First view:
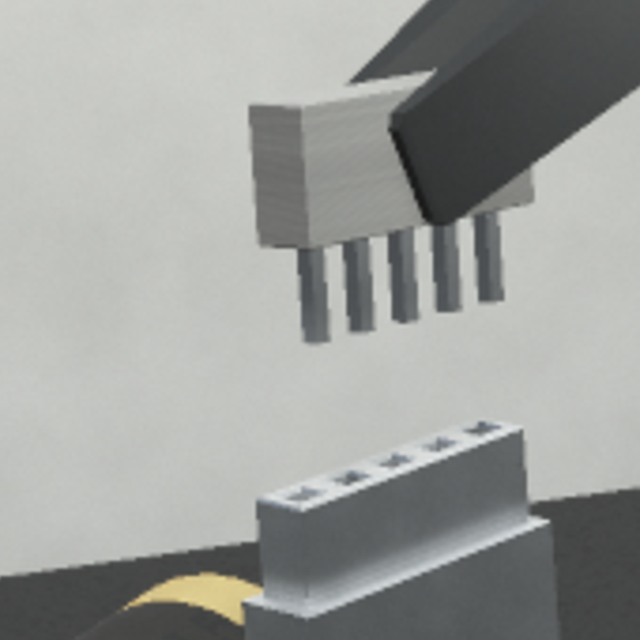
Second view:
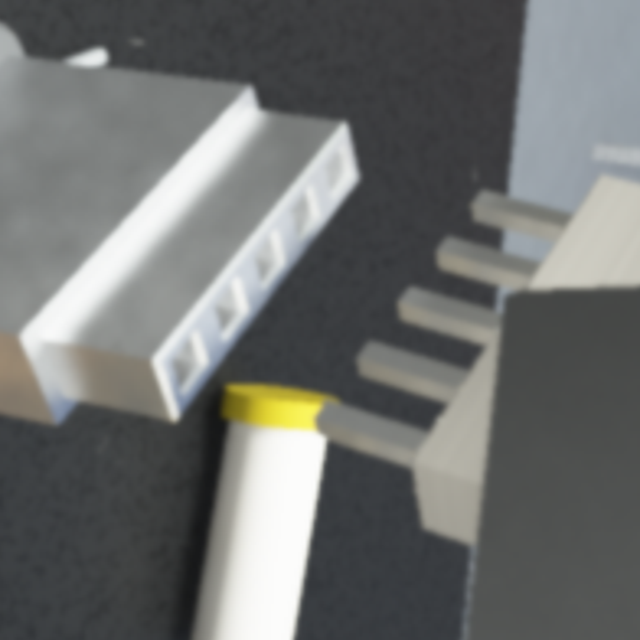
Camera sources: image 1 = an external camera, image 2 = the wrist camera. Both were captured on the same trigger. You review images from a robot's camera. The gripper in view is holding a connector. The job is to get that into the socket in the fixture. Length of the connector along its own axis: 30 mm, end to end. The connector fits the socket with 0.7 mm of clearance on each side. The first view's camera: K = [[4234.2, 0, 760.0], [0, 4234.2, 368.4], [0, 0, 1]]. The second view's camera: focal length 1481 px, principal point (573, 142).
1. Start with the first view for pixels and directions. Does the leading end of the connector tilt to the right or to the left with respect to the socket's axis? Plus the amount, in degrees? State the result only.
Left, 1°

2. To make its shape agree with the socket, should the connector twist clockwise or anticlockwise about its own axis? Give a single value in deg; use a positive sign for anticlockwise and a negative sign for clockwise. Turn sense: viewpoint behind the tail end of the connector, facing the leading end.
-2

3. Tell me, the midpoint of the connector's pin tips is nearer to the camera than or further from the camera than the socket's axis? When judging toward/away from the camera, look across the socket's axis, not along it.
Further

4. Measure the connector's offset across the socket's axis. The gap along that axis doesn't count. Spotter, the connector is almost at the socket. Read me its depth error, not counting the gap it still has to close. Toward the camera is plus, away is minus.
-2.0 mm

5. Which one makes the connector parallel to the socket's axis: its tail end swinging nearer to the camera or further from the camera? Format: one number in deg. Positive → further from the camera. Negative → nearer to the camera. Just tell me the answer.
-6

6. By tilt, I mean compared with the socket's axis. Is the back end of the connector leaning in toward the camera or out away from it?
away
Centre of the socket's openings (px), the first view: (392, 460)
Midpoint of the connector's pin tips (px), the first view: (406, 321)
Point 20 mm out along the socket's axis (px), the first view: (380, 309)
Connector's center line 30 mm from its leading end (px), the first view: (390, 85)
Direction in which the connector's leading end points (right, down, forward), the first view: [0.05, 0.98, 0.18]
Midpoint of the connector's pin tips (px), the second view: (405, 302)
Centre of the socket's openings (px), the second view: (269, 259)
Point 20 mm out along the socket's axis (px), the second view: (442, 289)
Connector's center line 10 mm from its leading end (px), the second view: (495, 329)
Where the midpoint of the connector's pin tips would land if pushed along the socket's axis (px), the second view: (251, 276)
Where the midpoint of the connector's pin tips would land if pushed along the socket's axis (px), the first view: (416, 454)
